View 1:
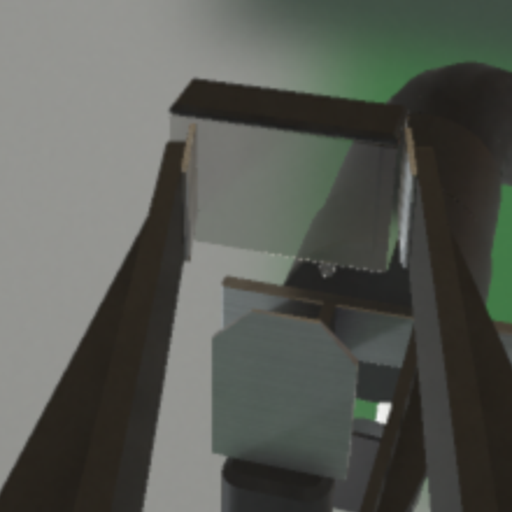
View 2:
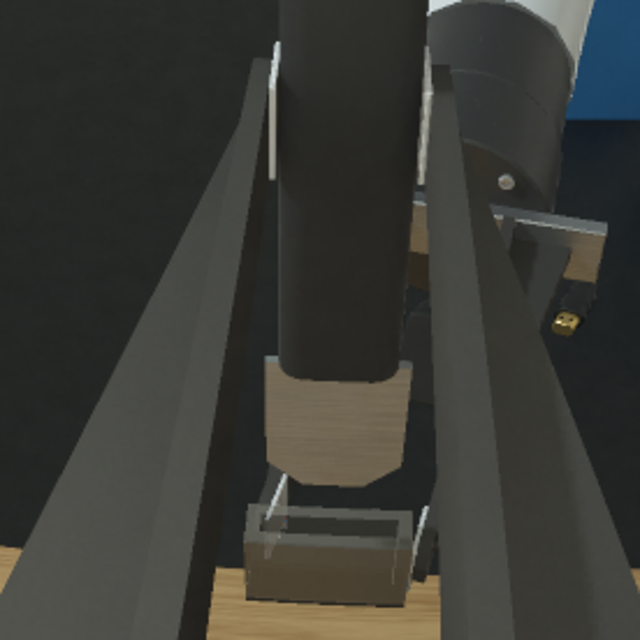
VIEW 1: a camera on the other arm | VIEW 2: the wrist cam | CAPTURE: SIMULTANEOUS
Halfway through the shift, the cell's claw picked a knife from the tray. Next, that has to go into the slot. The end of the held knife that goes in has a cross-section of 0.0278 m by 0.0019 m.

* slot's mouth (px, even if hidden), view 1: (285, 238)
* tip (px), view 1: (285, 316)
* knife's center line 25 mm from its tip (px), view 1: (281, 417)
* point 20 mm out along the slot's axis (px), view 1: (282, 329)
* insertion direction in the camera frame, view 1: [-0.01, -0.90, -0.44]
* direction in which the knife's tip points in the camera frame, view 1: [-0.01, -0.90, -0.44]
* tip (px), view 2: (332, 483)
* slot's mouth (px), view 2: (329, 526)
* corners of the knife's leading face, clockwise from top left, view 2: (302, 480), (363, 483), (362, 486), (302, 484)
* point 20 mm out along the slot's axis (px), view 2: (332, 472)
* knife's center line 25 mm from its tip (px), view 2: (336, 407)
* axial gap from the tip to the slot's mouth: 17.8 mm
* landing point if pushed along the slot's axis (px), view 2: (329, 531)
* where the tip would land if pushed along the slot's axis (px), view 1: (288, 234)

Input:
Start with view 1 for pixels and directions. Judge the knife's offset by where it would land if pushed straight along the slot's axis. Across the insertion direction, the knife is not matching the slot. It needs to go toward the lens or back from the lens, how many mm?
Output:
Toward the lens, 1.3 mm.

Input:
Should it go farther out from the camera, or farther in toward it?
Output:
Farther in toward the camera, 1.3 mm.

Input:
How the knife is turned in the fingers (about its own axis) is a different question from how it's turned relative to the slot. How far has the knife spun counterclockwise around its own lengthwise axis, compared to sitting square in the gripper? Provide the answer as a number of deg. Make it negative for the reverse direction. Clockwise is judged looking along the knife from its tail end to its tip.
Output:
0

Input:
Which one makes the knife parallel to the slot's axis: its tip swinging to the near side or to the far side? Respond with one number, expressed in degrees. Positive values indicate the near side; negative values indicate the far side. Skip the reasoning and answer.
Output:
0

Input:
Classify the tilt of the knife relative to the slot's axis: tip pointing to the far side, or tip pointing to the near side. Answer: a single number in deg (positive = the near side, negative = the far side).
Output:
0

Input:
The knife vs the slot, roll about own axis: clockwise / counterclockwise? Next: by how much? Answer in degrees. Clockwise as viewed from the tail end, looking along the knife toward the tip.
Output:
0°

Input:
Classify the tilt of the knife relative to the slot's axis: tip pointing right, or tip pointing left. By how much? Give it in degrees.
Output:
0°

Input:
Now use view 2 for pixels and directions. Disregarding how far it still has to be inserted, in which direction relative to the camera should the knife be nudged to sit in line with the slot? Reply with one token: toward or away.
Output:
away

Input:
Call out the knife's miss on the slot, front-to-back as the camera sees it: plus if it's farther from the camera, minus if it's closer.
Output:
-1.4 mm
